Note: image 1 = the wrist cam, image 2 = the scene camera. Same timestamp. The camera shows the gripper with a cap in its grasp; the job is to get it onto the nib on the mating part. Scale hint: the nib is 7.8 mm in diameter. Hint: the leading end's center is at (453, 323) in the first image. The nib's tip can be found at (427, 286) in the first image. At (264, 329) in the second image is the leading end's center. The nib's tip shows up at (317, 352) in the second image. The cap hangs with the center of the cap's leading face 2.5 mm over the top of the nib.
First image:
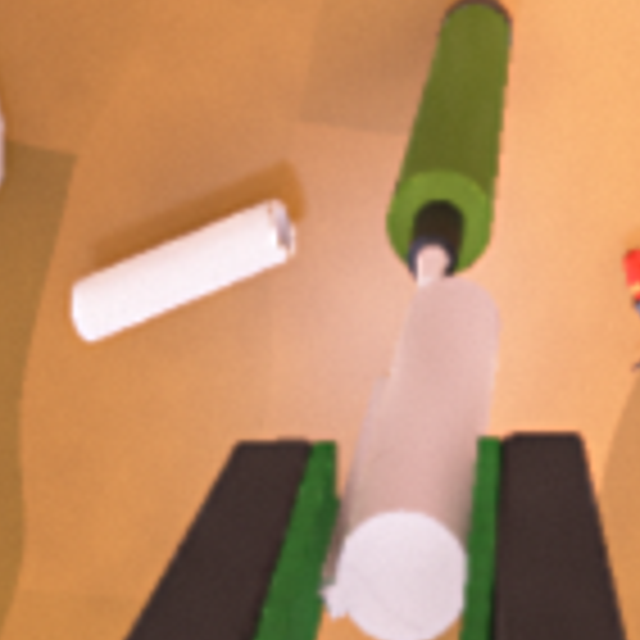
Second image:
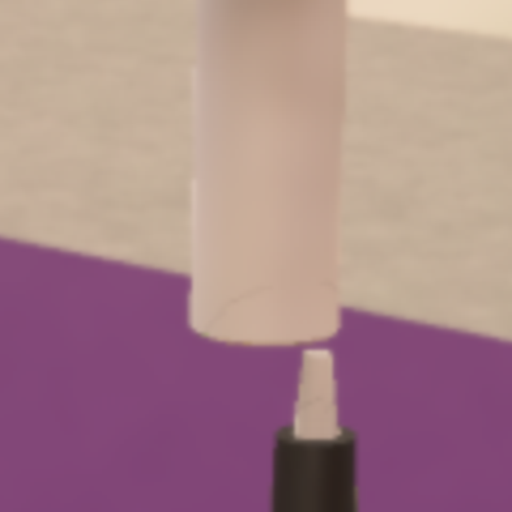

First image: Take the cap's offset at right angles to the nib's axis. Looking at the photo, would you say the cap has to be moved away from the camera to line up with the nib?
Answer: No
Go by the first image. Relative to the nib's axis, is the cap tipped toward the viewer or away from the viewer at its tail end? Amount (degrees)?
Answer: 0°
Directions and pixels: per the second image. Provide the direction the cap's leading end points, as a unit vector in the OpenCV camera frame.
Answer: [-0.04, 0.97, 0.23]
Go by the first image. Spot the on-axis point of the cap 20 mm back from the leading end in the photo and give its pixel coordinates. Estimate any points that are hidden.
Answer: (435, 414)
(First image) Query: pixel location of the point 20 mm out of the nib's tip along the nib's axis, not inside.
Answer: (411, 370)
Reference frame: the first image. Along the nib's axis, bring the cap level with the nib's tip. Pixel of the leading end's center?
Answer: (454, 313)
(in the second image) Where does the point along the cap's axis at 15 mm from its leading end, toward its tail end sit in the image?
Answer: (268, 154)
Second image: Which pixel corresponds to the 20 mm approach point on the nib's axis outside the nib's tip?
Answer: (322, 121)
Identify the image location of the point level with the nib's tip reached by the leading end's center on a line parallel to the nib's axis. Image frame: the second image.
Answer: (263, 358)
